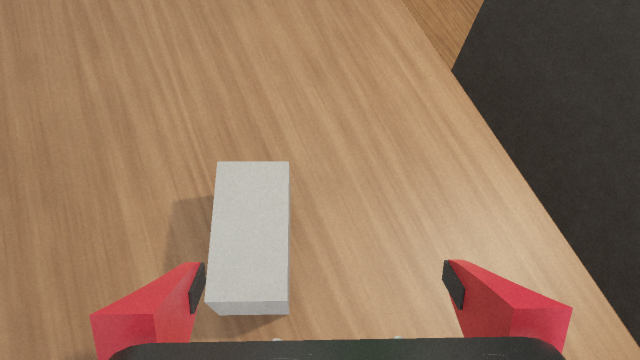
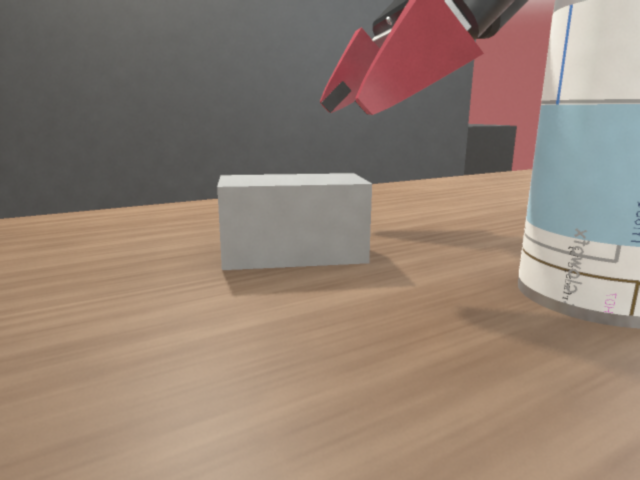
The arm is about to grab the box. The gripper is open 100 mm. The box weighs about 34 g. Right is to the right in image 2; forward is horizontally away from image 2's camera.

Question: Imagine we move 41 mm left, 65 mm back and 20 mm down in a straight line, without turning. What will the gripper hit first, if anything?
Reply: Nothing
